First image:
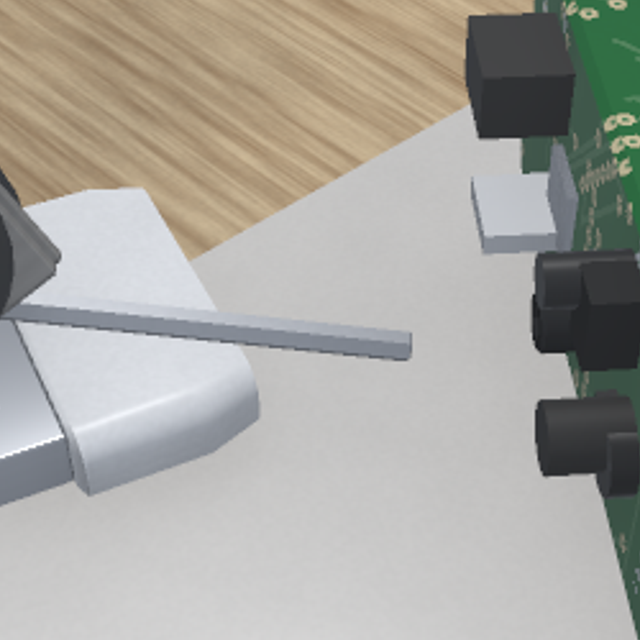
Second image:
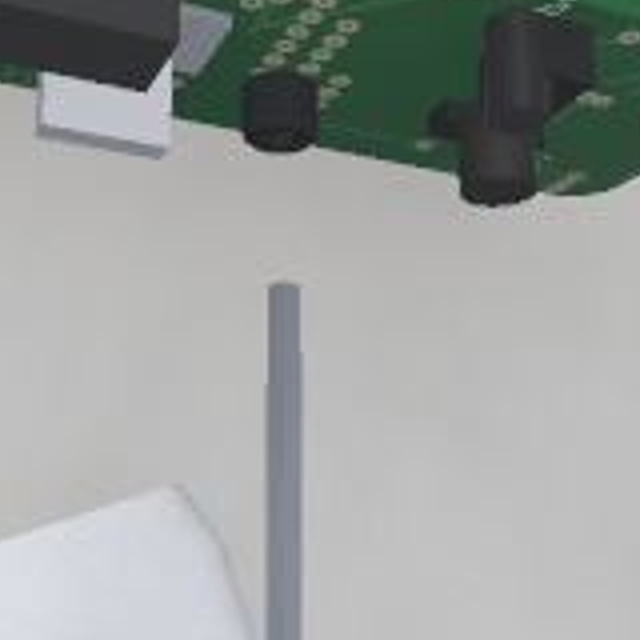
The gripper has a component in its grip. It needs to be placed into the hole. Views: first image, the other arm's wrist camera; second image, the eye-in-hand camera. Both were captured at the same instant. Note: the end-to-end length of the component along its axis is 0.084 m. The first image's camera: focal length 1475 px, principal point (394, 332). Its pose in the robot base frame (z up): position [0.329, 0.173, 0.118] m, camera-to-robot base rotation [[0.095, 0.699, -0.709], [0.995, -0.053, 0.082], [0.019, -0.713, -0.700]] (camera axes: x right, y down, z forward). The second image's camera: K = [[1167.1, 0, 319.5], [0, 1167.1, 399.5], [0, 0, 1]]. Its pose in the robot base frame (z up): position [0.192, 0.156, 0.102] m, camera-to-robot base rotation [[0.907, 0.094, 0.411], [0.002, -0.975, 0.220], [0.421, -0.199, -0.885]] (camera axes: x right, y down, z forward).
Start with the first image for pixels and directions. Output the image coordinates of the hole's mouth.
(535, 321)
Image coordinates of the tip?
(410, 347)
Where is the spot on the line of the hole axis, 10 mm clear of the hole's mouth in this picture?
(434, 327)
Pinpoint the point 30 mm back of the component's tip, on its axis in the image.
(97, 314)
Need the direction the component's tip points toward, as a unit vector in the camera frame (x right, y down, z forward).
[0.98, 0.10, 0.15]
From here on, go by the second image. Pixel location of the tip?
(284, 288)
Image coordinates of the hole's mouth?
(279, 140)
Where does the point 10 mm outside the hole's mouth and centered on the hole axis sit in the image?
(278, 254)
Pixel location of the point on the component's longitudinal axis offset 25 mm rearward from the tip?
(283, 588)
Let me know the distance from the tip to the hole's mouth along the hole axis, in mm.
12.4 mm
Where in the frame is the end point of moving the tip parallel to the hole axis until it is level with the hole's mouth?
(285, 149)
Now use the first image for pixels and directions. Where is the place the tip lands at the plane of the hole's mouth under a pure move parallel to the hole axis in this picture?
(536, 340)
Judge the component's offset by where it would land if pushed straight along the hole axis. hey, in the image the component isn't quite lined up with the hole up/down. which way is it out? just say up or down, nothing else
down
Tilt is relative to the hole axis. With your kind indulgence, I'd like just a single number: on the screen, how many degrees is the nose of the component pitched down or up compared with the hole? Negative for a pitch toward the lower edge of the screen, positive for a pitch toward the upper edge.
-9°
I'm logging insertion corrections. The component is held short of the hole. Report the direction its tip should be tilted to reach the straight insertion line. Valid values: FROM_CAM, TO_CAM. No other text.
TO_CAM
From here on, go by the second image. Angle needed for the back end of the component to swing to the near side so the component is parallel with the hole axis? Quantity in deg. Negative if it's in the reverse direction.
-10
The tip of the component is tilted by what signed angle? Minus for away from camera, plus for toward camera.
-10°
